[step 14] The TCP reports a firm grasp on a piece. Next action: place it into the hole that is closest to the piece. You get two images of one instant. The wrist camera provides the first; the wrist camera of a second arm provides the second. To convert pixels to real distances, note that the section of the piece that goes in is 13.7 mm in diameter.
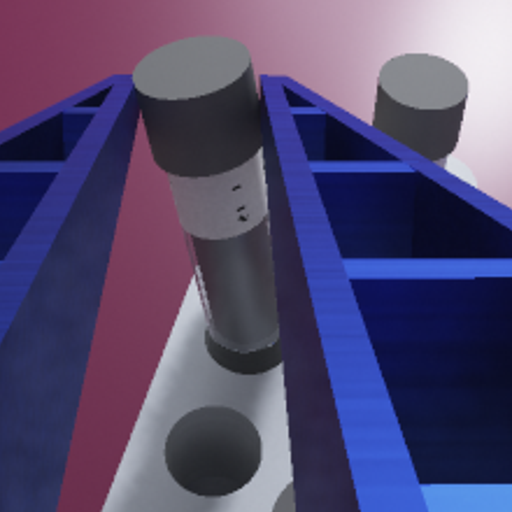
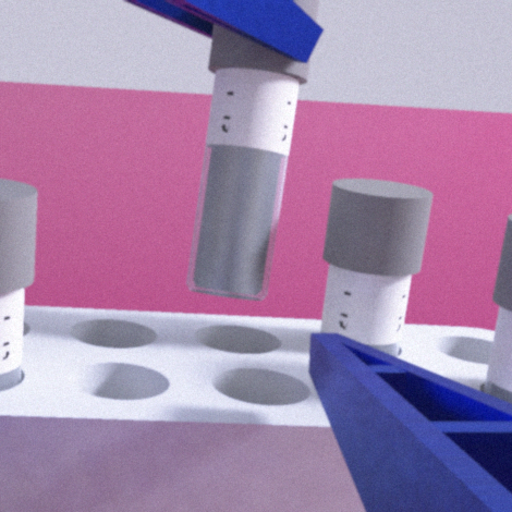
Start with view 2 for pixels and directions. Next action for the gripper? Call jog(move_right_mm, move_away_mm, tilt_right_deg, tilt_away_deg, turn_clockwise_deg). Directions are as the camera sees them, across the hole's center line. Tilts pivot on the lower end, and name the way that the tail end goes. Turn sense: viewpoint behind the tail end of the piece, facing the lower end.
jog(2.8, 1.5, -2, -13, 0)
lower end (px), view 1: (250, 322)
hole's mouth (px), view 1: (248, 336)
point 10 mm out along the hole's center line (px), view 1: (249, 299)
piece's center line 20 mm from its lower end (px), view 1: (228, 229)
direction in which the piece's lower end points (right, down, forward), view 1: [0.16, 0.85, 0.51]
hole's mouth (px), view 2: (237, 339)
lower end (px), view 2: (225, 294)
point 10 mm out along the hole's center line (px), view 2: (244, 283)
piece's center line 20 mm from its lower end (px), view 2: (243, 175)
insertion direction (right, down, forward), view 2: [-0.08, 0.95, 0.31]
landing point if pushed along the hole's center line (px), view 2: (221, 340)
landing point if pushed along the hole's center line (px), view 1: (249, 352)
